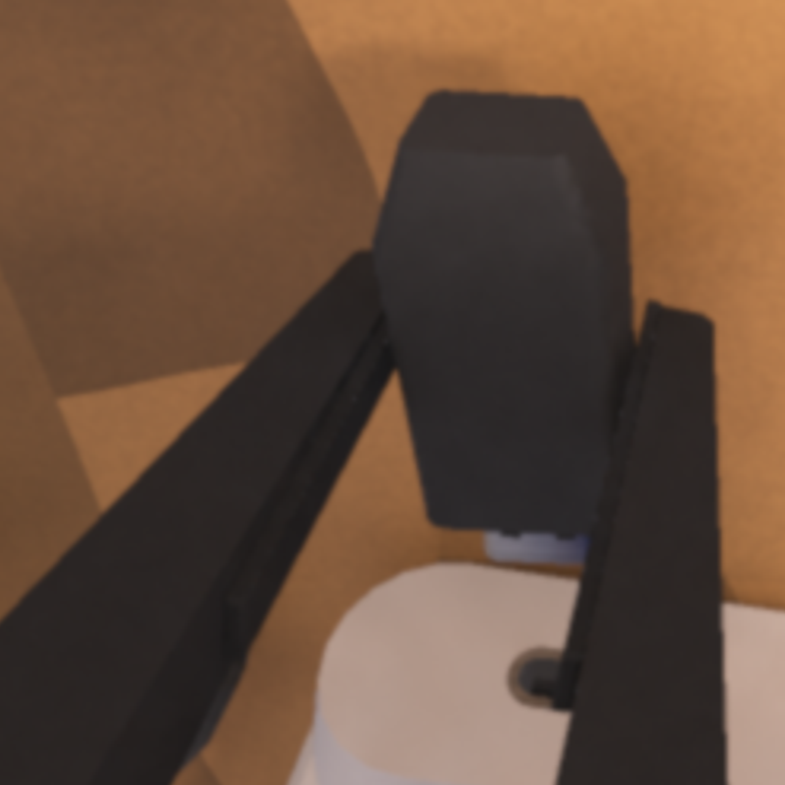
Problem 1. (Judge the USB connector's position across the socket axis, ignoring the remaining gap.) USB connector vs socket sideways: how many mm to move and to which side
4.2 mm, right

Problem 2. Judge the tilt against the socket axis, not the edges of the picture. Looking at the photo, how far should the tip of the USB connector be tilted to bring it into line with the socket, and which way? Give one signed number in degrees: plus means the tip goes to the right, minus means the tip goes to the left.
-11°

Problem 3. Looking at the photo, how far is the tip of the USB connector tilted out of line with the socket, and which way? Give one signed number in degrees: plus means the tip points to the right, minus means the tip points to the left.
11°

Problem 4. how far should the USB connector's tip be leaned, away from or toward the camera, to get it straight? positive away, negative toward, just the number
-4°
